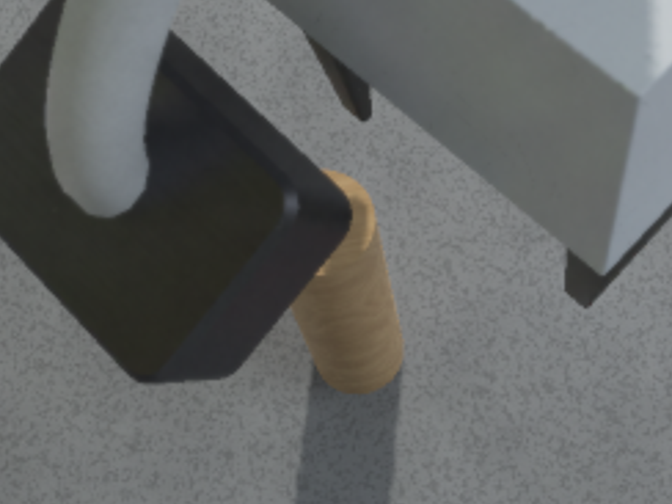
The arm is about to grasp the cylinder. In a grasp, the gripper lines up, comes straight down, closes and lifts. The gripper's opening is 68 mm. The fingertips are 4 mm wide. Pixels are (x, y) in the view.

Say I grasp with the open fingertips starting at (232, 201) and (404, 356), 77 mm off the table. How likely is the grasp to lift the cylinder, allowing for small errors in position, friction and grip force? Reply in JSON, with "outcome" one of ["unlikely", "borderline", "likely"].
{"outcome": "likely"}
